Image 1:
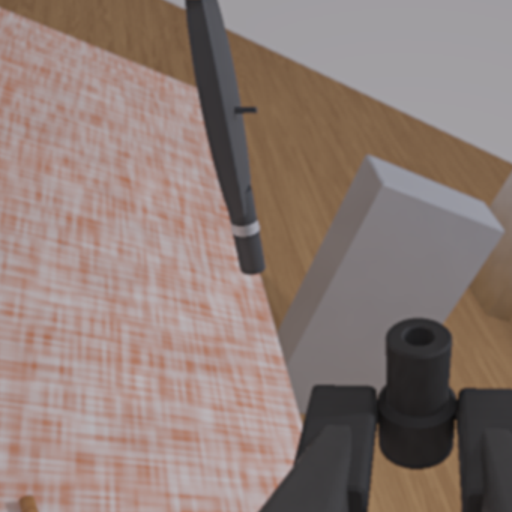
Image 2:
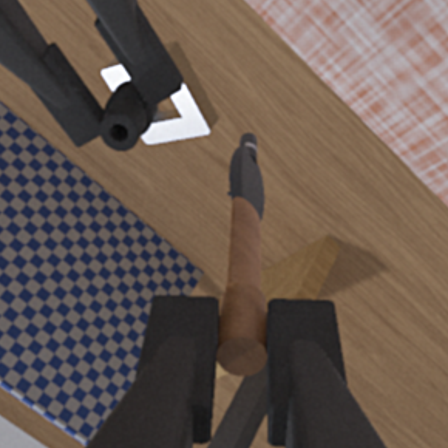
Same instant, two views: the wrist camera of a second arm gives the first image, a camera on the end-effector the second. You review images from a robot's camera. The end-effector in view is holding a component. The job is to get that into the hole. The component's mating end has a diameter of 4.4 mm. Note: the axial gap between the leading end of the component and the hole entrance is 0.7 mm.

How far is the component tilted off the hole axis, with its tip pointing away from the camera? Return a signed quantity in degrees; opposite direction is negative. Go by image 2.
1
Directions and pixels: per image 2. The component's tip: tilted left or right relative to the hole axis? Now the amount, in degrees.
left, 1°
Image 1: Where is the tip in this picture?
(252, 269)
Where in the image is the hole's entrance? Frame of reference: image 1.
(419, 335)
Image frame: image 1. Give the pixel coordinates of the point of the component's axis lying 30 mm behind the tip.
(216, 79)
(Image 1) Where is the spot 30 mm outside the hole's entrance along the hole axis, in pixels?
(424, 134)
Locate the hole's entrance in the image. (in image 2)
(119, 133)
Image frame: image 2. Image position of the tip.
(248, 140)
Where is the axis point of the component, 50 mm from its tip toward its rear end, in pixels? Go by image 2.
(245, 237)
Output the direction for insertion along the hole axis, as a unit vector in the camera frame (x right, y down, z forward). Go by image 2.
[0.06, -0.59, 0.81]
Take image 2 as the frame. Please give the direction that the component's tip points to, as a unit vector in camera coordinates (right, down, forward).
[0.03, -0.59, 0.81]
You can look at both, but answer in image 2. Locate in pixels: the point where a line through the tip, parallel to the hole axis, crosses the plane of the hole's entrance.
(248, 139)
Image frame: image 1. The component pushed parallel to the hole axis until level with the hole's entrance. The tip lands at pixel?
(253, 272)
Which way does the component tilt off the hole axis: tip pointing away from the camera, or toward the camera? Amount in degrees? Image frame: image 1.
toward, 1°
